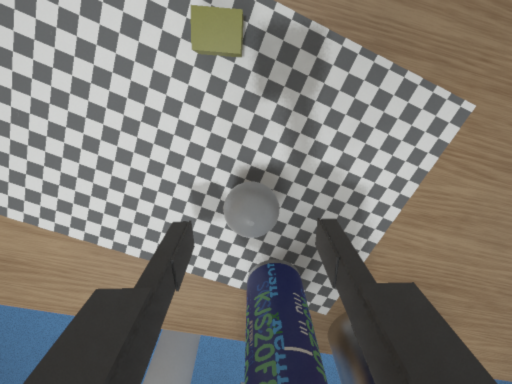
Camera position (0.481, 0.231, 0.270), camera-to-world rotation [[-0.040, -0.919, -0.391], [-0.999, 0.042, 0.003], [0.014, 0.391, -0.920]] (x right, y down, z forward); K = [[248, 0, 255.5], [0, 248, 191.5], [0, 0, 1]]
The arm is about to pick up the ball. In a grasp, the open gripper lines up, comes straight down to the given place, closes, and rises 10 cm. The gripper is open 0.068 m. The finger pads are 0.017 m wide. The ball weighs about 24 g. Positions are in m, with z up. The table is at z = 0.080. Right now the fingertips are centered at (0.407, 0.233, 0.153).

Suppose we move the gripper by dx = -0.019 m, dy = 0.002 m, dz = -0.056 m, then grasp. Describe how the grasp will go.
It's held firmly, and lifts cleanly.
